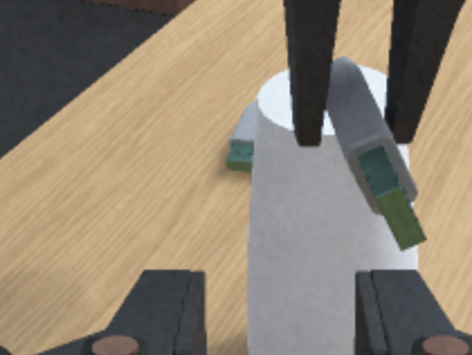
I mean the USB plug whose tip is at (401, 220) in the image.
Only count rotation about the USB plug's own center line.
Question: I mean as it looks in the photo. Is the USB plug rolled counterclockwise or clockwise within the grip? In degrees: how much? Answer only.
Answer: Counterclockwise, 28.2°
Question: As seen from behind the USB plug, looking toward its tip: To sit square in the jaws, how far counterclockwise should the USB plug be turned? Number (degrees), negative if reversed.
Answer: 28.2
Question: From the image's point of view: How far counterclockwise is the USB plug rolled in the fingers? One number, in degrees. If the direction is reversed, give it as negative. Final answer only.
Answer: 28.2
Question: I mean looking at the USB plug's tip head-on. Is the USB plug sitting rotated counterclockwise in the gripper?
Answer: Yes
